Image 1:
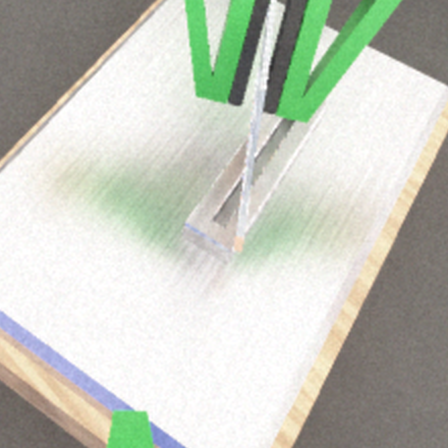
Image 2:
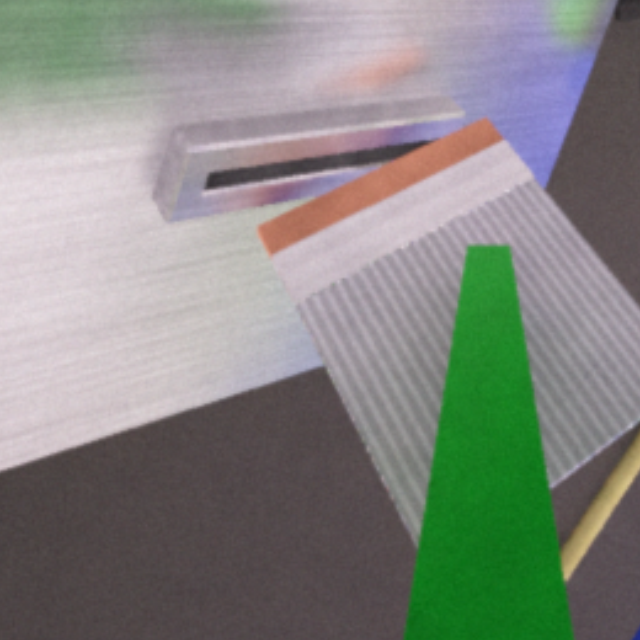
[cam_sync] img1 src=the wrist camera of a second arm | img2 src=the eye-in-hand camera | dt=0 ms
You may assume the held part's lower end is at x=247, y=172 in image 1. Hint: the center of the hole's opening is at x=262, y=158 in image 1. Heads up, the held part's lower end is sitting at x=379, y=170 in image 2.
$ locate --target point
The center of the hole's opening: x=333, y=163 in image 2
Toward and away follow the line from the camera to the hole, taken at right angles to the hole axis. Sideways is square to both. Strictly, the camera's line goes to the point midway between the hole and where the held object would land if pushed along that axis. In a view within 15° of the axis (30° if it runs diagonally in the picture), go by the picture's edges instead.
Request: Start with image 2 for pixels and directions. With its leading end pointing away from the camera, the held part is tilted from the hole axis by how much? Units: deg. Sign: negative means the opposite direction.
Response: -5

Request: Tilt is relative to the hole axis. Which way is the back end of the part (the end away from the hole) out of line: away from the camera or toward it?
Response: Away from the camera

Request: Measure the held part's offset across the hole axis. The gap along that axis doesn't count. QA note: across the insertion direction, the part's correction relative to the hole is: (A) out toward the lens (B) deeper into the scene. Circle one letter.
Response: A

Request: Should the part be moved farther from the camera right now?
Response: No

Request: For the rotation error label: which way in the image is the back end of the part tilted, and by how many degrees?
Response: Left, 5°

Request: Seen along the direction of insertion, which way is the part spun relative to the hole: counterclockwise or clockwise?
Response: It's spun counterclockwise.

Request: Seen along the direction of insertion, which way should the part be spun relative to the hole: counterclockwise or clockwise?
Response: It should be spun clockwise.

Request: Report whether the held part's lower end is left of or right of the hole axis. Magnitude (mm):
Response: right, 3.4 mm

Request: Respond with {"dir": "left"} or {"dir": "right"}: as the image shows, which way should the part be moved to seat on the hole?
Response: {"dir": "left"}
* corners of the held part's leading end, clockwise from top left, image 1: x=252, y=106, x=258, y=107, x=241, y=250, x=234, y=249
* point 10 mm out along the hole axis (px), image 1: x=275, y=124
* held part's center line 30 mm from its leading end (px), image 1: x=267, y=42
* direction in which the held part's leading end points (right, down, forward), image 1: [0.03, 0.68, 0.73]
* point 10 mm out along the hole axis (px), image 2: x=380, y=222
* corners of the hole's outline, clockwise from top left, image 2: x=210, y=174, x=440, y=139, x=434, y=155, x=204, y=193
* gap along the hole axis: 1.9 mm
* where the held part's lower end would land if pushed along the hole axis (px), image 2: x=371, y=160
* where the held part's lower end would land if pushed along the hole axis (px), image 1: x=245, y=178

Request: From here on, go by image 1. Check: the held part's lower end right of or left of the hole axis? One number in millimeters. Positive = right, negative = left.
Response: -1.4

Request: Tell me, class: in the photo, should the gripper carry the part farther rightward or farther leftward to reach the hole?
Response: It should carry it farther rightward.
